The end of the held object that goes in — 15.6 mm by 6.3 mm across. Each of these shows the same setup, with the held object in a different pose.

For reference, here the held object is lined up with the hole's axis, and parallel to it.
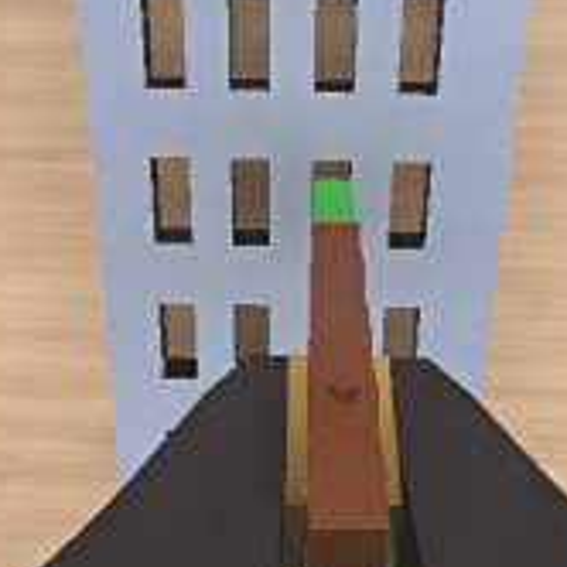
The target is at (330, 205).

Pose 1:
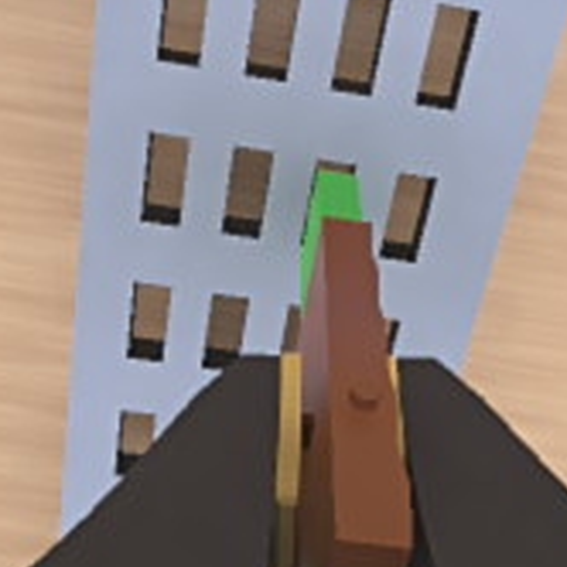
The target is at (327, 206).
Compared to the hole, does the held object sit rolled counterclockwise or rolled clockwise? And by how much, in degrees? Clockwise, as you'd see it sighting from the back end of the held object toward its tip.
0 degrees
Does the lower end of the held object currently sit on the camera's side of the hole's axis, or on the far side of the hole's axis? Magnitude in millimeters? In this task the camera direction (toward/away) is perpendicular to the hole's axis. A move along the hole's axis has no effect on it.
0.0 mm
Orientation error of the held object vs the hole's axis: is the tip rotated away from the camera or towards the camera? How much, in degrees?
0 degrees
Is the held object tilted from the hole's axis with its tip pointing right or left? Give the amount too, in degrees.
0 degrees
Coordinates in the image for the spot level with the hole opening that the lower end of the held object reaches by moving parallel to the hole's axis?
(327, 206)

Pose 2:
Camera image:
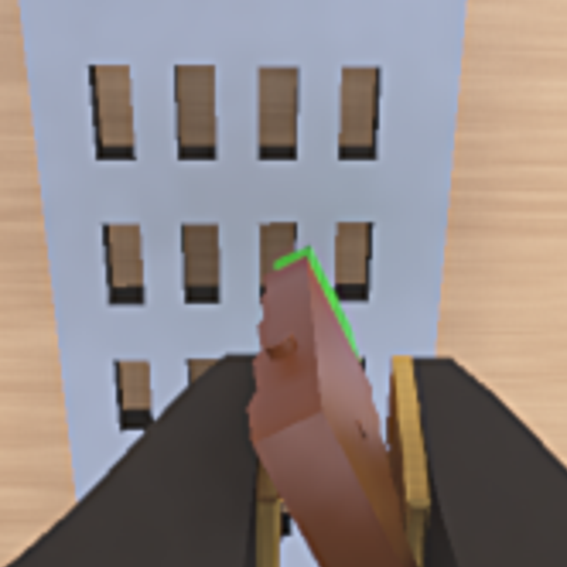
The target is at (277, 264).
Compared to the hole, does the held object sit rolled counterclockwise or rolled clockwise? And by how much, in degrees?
27 degrees counterclockwise
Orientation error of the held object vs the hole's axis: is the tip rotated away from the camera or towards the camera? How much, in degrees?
15 degrees away
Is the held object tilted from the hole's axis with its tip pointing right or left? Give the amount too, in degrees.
1 degree right
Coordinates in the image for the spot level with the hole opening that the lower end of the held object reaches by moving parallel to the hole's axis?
(309, 262)

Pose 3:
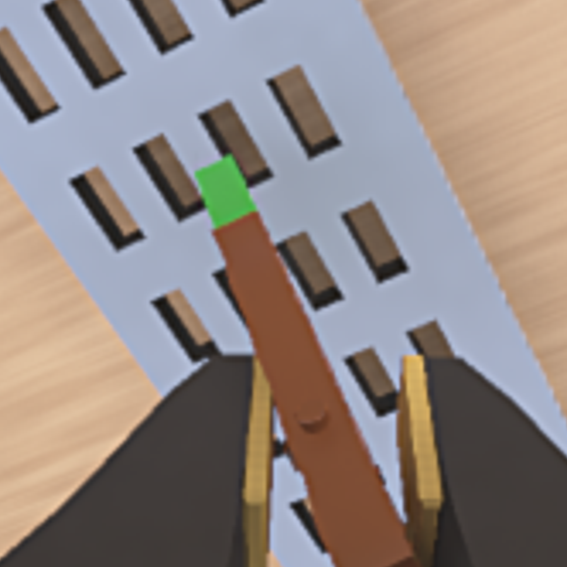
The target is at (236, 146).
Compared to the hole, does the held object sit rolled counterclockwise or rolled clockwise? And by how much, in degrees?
7 degrees clockwise
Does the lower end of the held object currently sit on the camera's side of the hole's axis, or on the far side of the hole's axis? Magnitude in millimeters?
2.0 mm to the far side
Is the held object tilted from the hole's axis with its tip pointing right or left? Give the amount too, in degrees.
18 degrees left
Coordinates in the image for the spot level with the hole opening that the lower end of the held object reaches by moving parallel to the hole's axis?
(243, 160)

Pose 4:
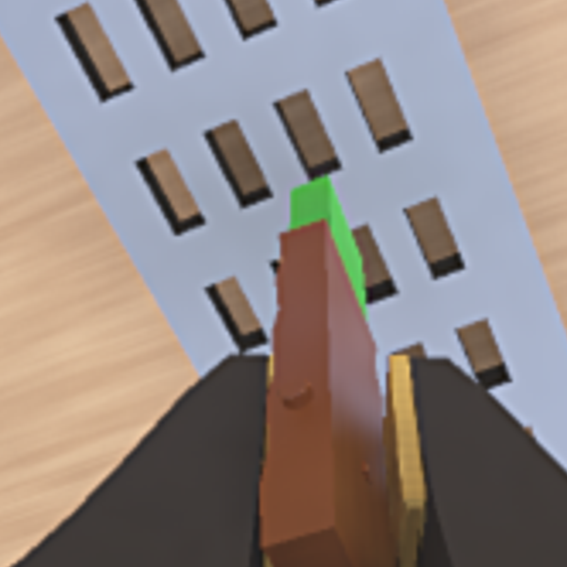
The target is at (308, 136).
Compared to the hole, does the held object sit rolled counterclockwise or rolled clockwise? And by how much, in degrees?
3 degrees clockwise
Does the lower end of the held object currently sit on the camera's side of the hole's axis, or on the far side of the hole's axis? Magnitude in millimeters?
8.6 mm to the far side
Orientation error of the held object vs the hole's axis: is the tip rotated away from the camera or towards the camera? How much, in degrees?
0 degrees
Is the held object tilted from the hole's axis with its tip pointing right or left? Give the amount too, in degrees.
0 degrees
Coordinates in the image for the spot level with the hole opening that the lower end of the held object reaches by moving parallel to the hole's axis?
(325, 182)

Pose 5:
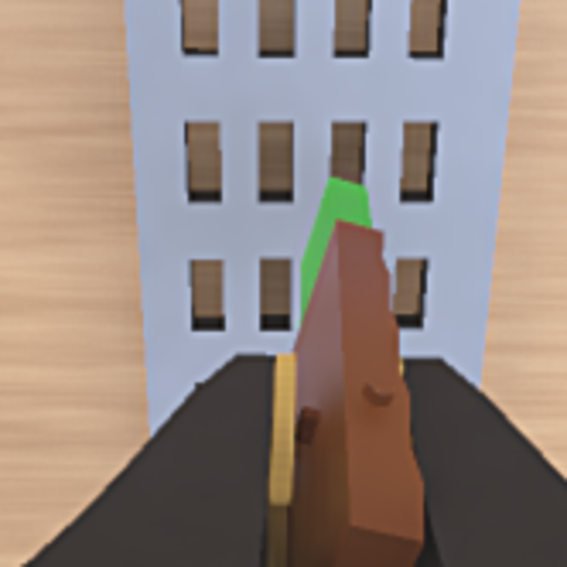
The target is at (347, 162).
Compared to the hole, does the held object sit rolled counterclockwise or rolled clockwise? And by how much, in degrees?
15 degrees clockwise
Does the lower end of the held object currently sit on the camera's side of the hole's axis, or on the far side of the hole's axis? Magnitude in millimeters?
0.4 mm to the far side
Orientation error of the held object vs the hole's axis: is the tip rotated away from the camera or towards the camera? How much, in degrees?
2 degrees towards
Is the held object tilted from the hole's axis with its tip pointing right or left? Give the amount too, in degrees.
4 degrees right
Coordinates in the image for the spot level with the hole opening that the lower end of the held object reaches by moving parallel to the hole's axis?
(322, 171)

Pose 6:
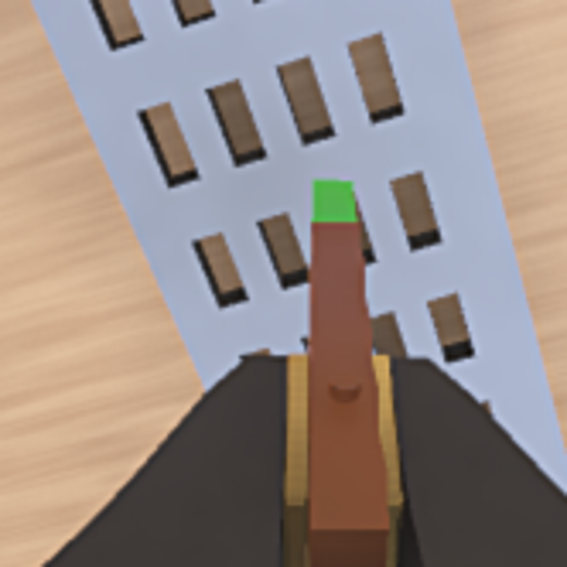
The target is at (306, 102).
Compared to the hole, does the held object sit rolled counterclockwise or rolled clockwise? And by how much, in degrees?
19 degrees clockwise
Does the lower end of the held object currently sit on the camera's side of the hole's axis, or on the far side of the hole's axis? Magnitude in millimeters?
12.1 mm to the far side
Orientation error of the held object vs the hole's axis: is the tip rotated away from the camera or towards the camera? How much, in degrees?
0 degrees
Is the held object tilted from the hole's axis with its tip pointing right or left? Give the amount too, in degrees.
1 degree right
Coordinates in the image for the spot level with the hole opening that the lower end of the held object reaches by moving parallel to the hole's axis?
(325, 163)

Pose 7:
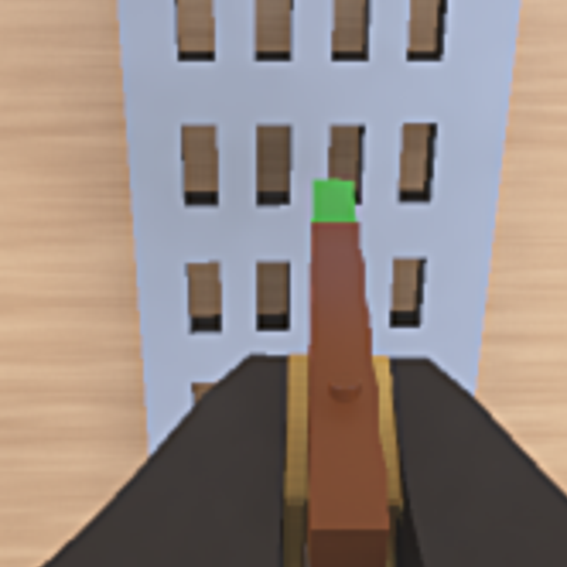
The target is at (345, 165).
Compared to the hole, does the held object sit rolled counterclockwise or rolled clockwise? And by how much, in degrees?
0 degrees
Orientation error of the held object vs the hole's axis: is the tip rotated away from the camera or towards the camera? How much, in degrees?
2 degrees away
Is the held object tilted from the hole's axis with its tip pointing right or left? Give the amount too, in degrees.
5 degrees right
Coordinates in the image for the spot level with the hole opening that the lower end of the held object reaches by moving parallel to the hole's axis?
(317, 167)
